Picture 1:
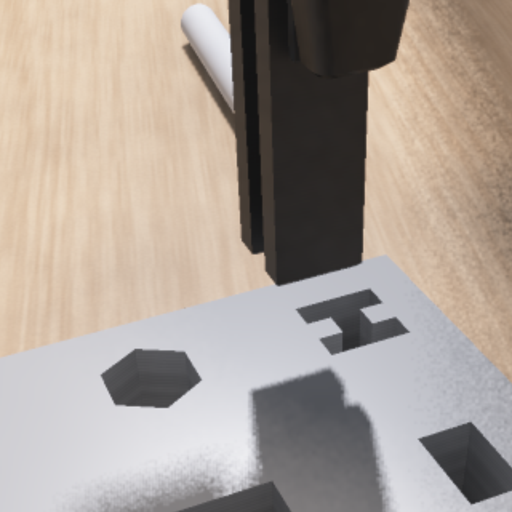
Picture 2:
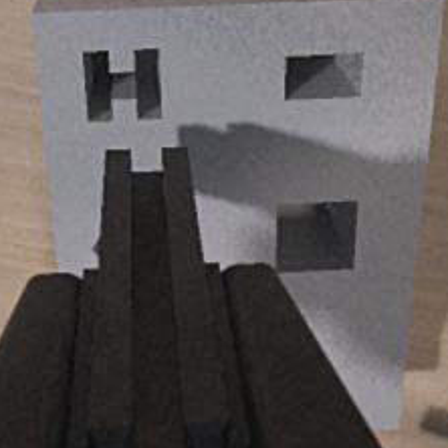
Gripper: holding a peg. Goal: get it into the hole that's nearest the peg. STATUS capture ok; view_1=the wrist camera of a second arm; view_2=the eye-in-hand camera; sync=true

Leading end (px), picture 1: (300, 256)
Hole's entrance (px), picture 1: (351, 320)
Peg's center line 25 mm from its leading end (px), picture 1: (298, 86)
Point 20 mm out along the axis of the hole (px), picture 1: (354, 208)
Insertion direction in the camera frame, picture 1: [0.04, 0.75, 0.66]
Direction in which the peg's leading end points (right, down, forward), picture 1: [0.04, 0.75, 0.66]
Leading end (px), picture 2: (147, 182)
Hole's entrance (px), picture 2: (123, 86)
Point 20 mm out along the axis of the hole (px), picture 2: (122, 134)
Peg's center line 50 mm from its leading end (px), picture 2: (157, 413)
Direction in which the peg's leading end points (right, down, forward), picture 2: [-0.05, -0.38, 0.92]
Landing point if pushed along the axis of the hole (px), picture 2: (145, 137)
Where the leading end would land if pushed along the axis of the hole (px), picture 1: (301, 349)
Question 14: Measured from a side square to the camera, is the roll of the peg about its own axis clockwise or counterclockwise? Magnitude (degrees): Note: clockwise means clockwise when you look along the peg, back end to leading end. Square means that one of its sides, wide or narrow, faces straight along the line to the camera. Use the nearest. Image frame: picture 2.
0.0°
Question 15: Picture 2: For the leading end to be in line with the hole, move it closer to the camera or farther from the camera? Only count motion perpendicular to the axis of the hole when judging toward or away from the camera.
Closer
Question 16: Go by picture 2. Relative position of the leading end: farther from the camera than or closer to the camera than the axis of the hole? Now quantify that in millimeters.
Farther, 10.1 mm
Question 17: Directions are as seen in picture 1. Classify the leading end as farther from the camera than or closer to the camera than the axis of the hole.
Closer
